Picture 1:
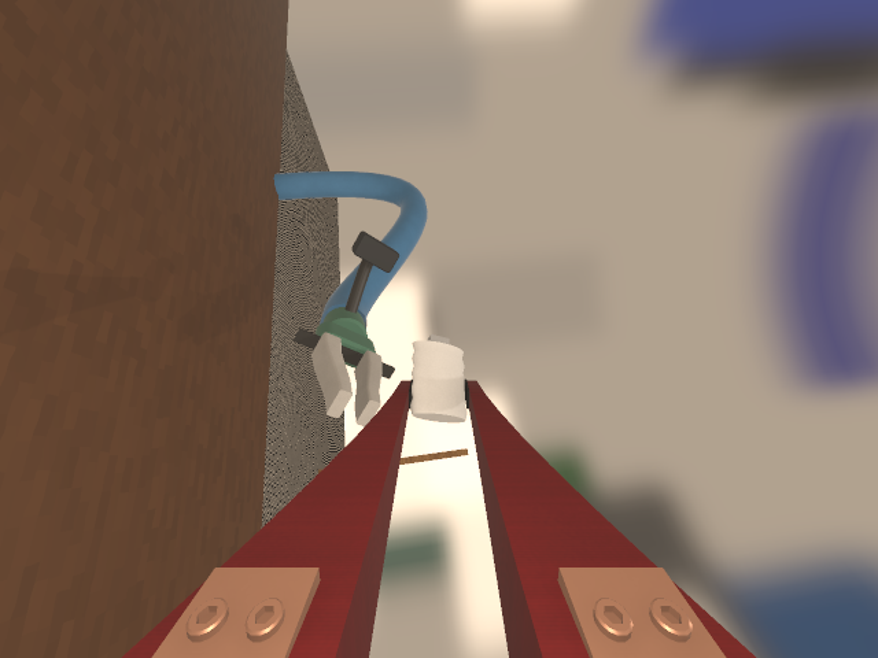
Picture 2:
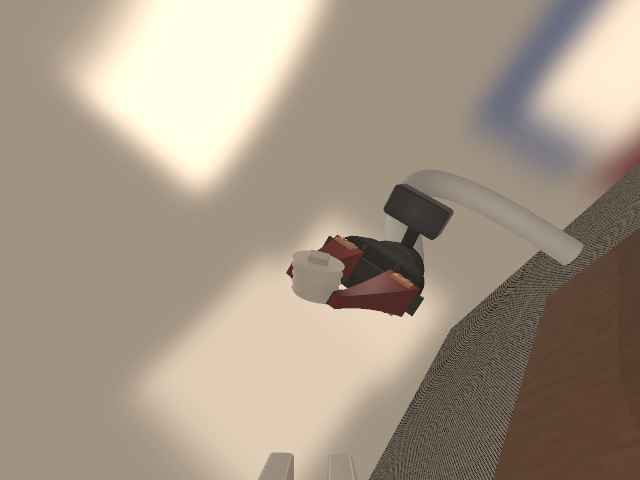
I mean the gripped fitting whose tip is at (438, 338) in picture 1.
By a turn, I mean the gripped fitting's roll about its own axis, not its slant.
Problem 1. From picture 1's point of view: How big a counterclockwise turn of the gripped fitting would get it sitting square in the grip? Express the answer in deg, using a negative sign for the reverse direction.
25

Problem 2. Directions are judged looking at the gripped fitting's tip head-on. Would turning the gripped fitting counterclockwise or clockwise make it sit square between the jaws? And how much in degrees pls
clockwise, 25°

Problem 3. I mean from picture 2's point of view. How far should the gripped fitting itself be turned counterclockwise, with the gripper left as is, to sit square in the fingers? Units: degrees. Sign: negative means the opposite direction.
-25

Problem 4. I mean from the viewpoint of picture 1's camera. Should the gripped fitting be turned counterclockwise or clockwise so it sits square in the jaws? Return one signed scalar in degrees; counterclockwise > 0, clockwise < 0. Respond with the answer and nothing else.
25
